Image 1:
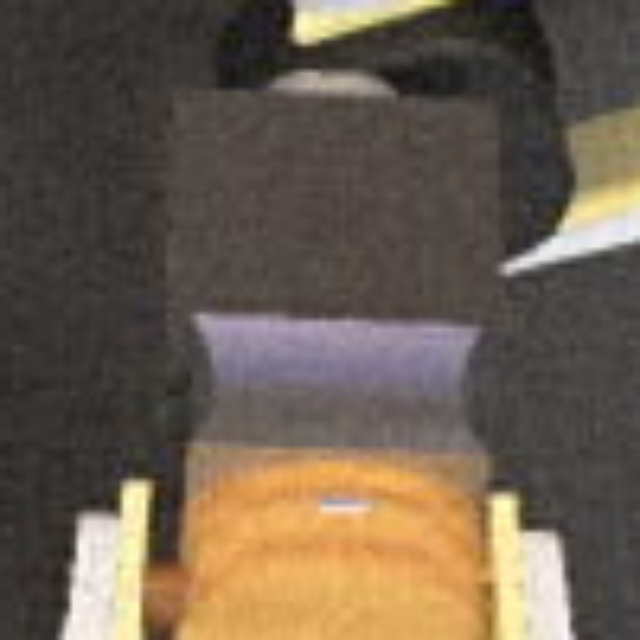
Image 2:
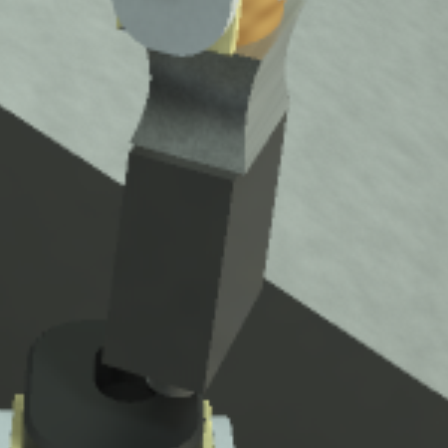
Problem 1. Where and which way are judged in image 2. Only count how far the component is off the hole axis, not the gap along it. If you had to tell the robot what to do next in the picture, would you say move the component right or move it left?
I'd say move it left.
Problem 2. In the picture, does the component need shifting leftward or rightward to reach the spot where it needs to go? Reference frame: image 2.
It needs shifting leftward.
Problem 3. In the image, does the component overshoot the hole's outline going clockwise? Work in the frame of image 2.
Yes.
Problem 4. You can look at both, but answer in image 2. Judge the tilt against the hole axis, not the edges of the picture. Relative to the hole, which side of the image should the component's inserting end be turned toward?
Right
